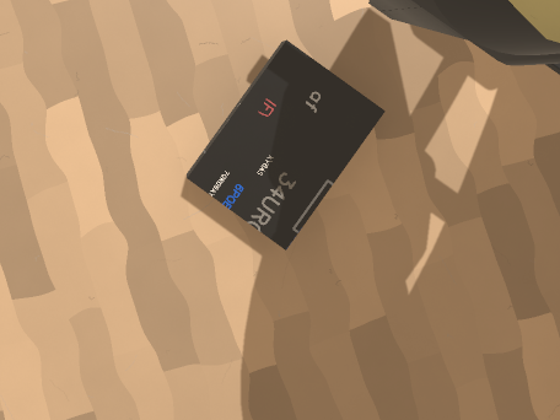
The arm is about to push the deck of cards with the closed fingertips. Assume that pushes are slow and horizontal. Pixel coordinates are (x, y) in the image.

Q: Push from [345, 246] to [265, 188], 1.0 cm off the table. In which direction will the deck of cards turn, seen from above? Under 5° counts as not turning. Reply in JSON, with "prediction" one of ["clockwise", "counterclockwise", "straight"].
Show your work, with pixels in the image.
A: In the image, it goes mostly left.
The center of mass is at [283, 143].
The push's line passes below the center of mass.
Pushing left, below the center of mass, turns it clockwise.
Answer: {"prediction": "clockwise"}
